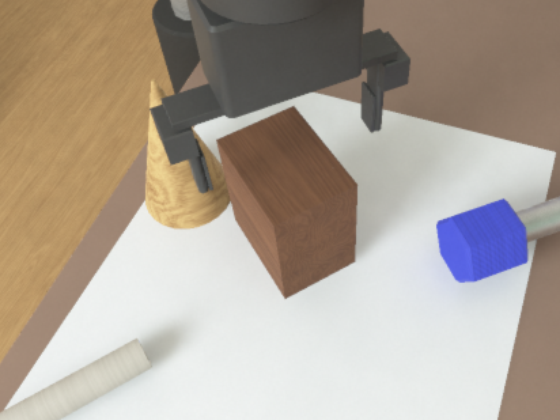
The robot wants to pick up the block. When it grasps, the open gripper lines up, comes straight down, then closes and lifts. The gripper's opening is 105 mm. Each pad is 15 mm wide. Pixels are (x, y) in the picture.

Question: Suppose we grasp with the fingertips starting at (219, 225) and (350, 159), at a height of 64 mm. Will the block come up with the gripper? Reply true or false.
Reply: true
